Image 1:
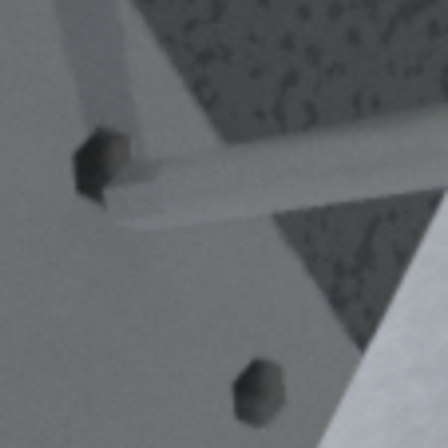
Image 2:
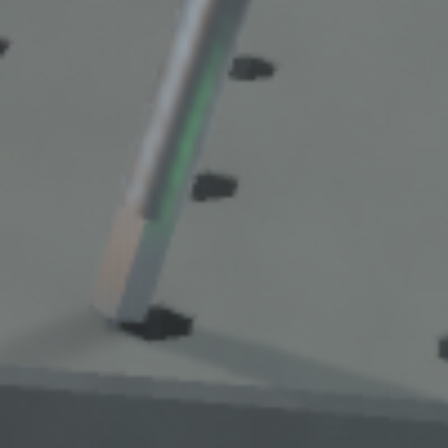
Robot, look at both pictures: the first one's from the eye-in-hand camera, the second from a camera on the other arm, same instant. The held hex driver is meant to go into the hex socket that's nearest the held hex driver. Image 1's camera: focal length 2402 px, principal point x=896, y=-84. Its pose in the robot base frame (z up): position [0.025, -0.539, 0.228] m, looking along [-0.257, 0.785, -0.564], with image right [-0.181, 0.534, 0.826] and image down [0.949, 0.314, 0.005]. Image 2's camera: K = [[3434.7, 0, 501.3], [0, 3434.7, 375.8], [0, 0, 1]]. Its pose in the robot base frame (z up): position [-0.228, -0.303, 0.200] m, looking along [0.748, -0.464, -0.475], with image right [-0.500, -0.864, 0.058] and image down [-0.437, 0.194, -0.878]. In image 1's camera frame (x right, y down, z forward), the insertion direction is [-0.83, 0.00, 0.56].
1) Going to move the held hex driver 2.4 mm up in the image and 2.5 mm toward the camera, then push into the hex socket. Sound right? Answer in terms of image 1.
No. Swing the held hex driver's tail end 7 deg down in the image and 14 deg away from the camera, pivoting on its tip. Then make that move, and guide it straight in.
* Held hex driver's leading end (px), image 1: x=132, y=198
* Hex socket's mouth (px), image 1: x=106, y=166
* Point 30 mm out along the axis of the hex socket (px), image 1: x=363, y=191
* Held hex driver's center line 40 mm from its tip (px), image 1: x=387, y=155
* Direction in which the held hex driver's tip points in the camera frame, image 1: [-0.68, 0.16, 0.72]
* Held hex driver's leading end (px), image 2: x=117, y=309
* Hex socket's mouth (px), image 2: x=157, y=322
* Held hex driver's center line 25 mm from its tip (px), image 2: x=201, y=45
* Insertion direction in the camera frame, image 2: [-0.06, 0.88, 0.47]
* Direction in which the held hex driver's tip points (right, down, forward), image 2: [-0.32, 0.86, 0.41]
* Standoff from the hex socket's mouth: 0.8 mm
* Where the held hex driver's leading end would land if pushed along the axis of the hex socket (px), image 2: x=117, y=318
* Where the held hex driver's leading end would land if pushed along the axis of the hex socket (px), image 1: x=126, y=198

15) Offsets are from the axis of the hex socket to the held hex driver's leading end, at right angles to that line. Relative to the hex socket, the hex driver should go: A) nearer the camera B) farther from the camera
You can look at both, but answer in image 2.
A
